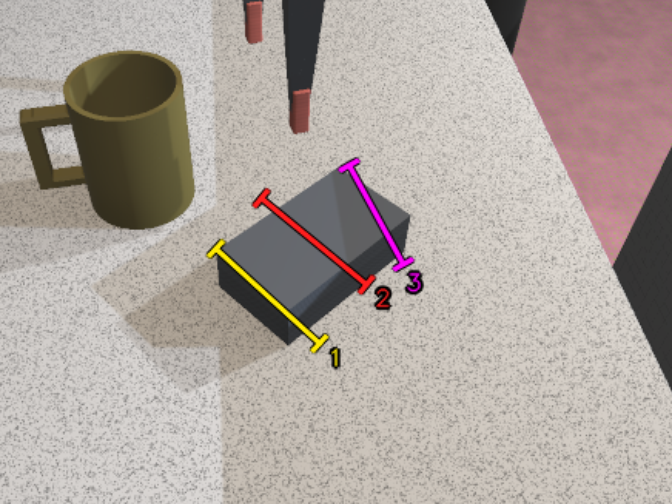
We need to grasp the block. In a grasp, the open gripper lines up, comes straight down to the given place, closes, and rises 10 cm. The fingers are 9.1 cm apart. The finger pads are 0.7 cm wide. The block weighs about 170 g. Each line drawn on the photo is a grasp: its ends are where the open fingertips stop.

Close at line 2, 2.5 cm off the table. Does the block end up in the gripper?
Yes.
